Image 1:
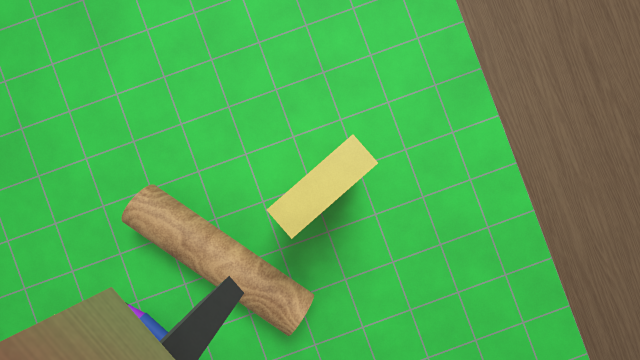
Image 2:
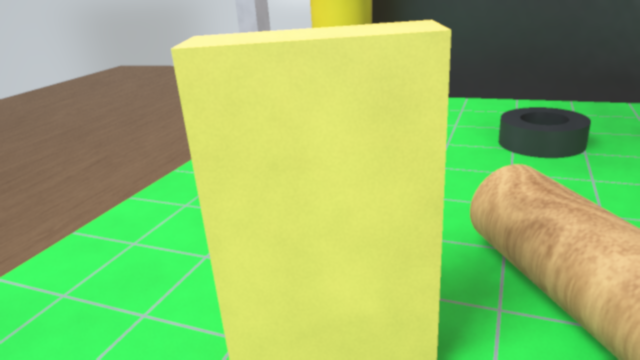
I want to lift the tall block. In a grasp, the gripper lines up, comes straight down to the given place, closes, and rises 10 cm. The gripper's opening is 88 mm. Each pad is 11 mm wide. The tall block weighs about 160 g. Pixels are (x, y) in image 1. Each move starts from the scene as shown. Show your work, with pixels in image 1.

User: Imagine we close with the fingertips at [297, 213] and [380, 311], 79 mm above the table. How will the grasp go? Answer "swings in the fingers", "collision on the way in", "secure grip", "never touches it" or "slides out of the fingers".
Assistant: Way in: a finger hits the tall block at [294, 205].
Answer: collision on the way in

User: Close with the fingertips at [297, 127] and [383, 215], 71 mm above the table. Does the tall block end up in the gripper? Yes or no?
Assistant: Way in: clear.
The fingers overlap it by 41 mm from their tips.
Width at the pads: 23 mm
Once gripped, the pads press on it head-on.
Weight: about 160 g
Center of mass: [321, 186], 17 mm horizontally from the middle of where it's gripped
The pads can hold that.
Answer: Yes

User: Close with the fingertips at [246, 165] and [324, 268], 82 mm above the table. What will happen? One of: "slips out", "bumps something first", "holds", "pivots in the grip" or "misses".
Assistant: Way in: clear.
The fingers overlap it by 30 mm from their tips.
Width at the pads: 22 mm
Once gripped, the pads press on it head-on.
Weight: about 160 g
Center of mass: [321, 186], 33 mm horizontally from the middle of where it's gripped
The pads can hold that.
Answer: holds

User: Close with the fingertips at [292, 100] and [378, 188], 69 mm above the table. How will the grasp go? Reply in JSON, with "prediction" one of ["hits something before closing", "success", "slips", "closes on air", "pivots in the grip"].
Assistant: Way in: clear.
The fingers overlap it by 43 mm from their tips.
Width at the pads: 28 mm
Once gripped, the pads press on it head-on.
Weight: about 160 g
Center of mass: [321, 186], 28 mm horizontally from the middle of where it's gripped
The pads can hold that.
Answer: {"prediction": "success"}

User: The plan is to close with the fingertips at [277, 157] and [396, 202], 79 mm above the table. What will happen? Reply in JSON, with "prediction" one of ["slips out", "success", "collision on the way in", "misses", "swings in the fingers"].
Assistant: Way in: clear.
The fingers overlap it by 33 mm from their tips.
Width at the pads: 32 mm
Once gripped, the pads press on it about 5° from head-on.
Weight: about 160 g
Center of mass: [321, 186], 9 mm horizontally from the middle of where it's gripped
The pads can hold that.
Answer: {"prediction": "success"}

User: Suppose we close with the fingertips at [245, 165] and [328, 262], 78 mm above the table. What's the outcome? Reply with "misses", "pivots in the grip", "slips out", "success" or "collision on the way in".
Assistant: Way in: clear.
The fingers overlap it by 34 mm from their tips.
Width at the pads: 22 mm
Once gripped, the pads press on it head-on.
Weight: about 160 g
Center of mass: [321, 186], 32 mm horizontally from the middle of where it's gripped
The pads can hold that.
Answer: success
